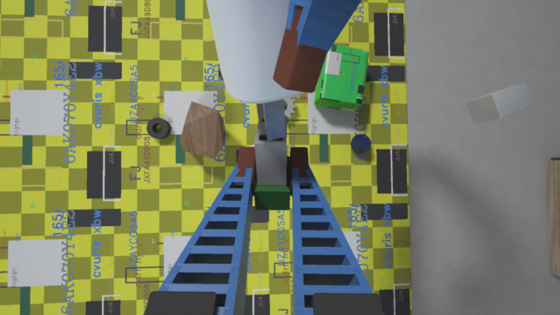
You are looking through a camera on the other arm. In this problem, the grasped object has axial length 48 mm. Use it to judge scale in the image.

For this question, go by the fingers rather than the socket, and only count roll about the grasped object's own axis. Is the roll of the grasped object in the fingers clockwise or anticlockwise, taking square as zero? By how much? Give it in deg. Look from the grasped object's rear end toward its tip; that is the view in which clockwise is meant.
Clockwise, 9°
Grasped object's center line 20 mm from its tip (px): (266, 75)
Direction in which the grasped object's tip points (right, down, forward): [0.04, 0.72, 0.69]
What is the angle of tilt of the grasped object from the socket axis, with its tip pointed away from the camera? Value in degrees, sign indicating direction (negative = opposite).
6
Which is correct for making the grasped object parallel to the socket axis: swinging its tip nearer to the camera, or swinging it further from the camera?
Nearer
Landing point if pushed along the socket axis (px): (271, 131)
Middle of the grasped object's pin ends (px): (271, 127)
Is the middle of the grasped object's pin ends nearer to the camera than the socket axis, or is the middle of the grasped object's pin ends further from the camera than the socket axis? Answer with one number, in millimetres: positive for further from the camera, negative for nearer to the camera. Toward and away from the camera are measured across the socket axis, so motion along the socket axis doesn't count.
-2.2
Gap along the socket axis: 1.5 mm
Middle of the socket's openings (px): (271, 127)
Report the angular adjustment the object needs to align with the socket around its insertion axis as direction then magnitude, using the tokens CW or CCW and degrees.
CW 18
